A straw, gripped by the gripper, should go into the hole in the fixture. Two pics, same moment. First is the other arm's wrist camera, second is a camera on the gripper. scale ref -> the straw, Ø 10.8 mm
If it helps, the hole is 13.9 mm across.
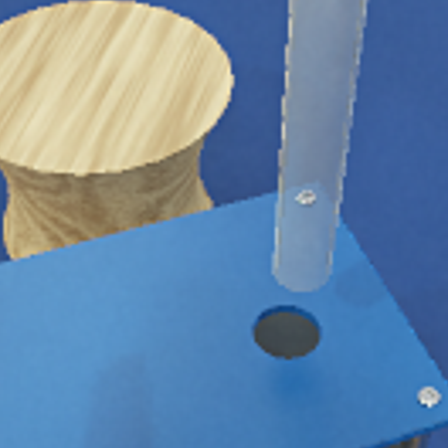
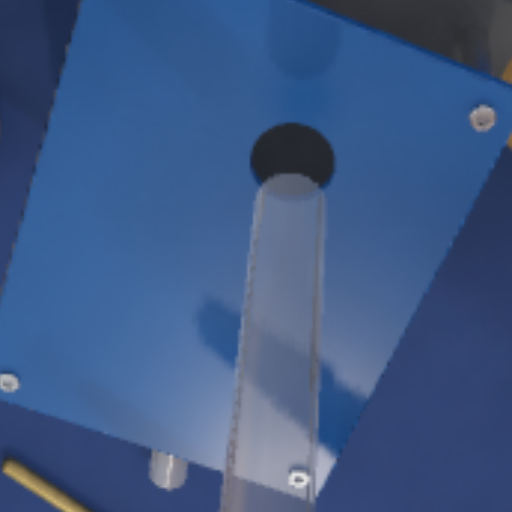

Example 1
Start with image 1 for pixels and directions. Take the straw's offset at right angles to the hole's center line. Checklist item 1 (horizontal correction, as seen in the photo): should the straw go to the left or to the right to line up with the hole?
Left

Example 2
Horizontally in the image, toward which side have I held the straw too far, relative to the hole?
The right.

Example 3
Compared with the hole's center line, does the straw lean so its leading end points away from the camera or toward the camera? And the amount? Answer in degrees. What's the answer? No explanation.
away, 1°

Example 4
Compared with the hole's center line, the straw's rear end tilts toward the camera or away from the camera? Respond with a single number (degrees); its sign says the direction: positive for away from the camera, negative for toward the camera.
-1

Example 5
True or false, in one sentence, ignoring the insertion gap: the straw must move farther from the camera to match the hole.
False, it must not move farther from the camera.

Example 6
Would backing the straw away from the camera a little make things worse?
Yes
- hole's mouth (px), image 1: (286, 331)
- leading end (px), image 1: (301, 270)
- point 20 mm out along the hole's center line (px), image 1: (292, 263)
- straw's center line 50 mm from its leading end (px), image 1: (324, 45)
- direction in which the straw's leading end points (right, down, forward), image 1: [-0.01, 0.62, 0.79]
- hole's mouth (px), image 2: (292, 163)
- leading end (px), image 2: (290, 205)
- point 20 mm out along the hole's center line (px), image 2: (285, 226)
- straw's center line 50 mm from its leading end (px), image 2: (274, 412)
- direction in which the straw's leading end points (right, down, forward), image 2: [0.04, -0.68, 0.73]
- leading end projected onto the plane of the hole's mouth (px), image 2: (296, 151)
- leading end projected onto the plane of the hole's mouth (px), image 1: (296, 328)

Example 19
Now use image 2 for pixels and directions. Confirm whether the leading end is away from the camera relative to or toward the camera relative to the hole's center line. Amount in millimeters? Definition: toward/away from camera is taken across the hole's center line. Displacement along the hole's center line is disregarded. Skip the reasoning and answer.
toward, 2 mm

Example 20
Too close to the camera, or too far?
Too close.
